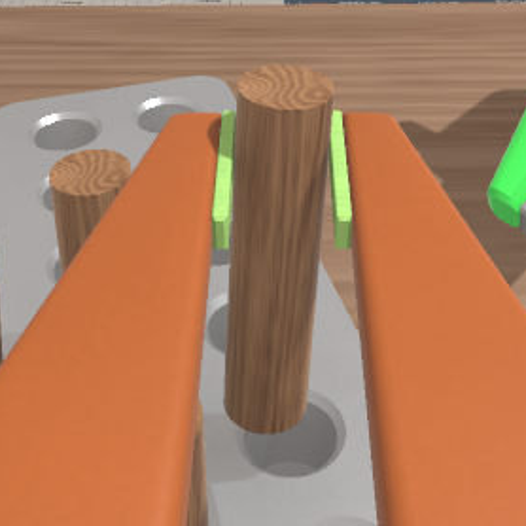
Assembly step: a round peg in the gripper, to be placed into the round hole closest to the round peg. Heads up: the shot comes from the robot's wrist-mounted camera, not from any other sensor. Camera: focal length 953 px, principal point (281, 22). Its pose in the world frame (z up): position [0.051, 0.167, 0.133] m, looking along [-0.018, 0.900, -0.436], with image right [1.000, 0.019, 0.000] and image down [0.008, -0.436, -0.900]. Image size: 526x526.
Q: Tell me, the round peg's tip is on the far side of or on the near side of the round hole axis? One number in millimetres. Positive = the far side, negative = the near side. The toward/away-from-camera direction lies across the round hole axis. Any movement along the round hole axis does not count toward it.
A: -1.9

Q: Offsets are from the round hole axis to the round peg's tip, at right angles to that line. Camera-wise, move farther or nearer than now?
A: Farther

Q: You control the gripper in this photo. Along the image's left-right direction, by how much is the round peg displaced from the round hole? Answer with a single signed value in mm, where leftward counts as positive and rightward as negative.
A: +3.6 mm

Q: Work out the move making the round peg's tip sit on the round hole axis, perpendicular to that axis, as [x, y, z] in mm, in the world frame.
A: [3.5, 2.0, 0.0]

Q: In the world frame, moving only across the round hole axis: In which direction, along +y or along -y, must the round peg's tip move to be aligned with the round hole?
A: +y

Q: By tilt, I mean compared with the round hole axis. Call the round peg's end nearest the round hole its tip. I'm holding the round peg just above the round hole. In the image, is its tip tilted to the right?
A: No

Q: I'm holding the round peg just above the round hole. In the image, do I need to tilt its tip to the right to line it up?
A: Yes

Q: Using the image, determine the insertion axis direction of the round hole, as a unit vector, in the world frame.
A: [0.00, 0.00, -1.00]

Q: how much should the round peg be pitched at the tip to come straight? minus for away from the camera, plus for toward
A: -2°

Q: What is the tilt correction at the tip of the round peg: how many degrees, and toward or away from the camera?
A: 2° away from the camera
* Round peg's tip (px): (265, 401)
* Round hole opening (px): (290, 429)
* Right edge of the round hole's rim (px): (337, 429)
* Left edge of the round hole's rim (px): (243, 430)
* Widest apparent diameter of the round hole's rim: 94 px
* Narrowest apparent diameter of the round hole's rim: 77 px
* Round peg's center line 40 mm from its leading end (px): (281, 155)
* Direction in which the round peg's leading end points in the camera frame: [-0.06, 0.92, 0.40]
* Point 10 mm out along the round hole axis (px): (290, 379)
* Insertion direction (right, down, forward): [0.00, 0.90, 0.44]
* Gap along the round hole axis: 7.8 mm
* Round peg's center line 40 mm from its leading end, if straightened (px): (262, 162)
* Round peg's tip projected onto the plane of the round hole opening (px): (265, 440)
